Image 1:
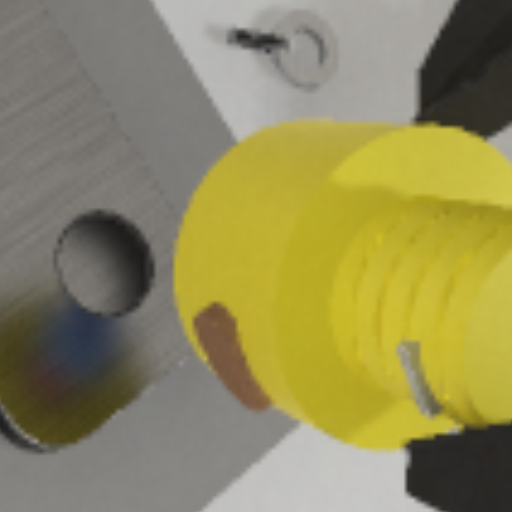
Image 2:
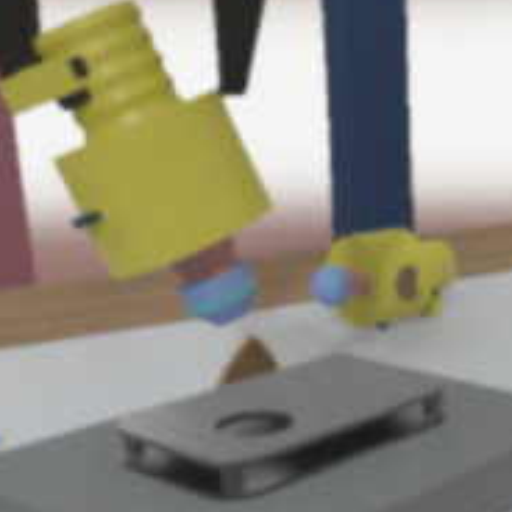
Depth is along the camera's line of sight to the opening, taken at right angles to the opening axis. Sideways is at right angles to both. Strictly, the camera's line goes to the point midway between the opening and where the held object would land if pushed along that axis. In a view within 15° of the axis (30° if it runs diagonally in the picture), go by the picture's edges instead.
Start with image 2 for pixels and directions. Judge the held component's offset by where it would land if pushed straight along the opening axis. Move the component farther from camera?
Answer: Yes
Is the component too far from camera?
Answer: No
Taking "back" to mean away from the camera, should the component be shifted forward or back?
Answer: back
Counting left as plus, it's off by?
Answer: 3.1 mm
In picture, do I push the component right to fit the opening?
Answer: Yes
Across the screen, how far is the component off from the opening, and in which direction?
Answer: 3.1 mm to the left
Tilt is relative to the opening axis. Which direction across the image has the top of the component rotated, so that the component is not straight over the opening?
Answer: Left
